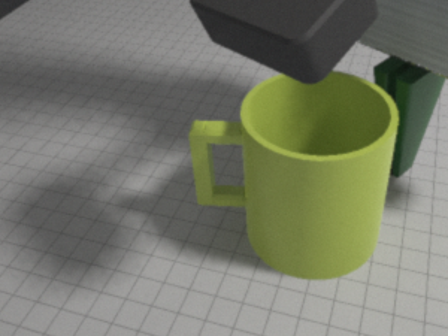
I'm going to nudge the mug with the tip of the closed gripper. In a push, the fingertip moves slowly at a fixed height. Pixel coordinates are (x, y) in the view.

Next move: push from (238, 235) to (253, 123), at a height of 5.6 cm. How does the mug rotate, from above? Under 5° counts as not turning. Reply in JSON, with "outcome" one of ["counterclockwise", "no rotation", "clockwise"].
{"outcome": "clockwise"}
